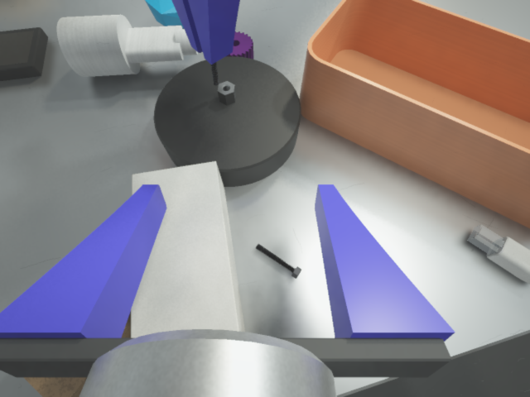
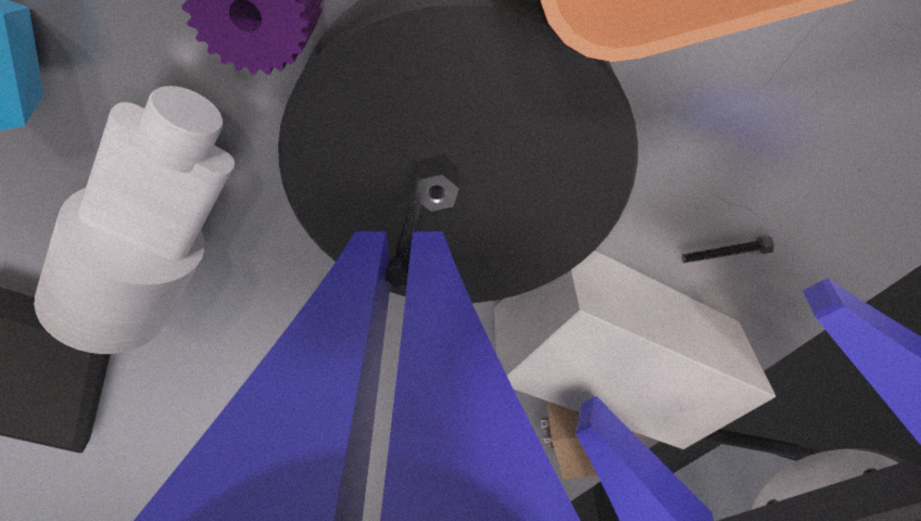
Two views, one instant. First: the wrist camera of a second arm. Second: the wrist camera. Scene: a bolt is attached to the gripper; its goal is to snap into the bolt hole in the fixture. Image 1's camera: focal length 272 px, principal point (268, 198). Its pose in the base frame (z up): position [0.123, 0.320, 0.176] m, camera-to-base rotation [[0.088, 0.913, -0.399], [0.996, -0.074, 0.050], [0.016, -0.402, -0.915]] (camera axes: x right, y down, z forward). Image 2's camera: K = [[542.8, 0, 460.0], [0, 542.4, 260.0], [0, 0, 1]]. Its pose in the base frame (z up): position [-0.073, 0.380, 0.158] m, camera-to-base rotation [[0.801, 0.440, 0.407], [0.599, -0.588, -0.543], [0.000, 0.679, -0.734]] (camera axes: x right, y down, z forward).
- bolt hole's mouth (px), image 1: (226, 87)
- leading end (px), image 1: (216, 83)
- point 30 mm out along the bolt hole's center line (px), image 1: (219, 48)
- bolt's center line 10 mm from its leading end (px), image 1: (214, 70)
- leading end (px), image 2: (415, 206)
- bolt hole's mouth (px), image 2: (436, 193)
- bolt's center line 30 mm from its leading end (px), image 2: (399, 272)
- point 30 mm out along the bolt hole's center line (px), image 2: (432, 267)
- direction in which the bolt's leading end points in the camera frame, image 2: [0.06, -0.60, 0.80]
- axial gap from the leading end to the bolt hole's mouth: 1.4 mm
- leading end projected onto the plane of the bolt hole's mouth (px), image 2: (415, 203)
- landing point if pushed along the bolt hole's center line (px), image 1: (216, 85)
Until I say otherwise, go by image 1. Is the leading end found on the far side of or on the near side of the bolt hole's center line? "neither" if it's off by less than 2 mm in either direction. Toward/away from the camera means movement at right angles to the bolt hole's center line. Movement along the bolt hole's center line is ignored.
far side
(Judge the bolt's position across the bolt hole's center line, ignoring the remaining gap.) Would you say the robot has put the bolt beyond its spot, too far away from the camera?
Yes
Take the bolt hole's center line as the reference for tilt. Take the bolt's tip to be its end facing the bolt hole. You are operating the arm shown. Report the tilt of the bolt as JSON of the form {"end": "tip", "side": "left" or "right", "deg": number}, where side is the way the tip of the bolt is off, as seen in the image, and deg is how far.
{"end": "tip", "side": "left", "deg": 3.4}
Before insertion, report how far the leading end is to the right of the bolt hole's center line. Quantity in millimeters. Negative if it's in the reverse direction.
-6.1
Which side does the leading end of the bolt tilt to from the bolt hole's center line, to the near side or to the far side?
near side
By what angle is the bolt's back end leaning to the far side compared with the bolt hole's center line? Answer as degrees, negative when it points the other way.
5.9
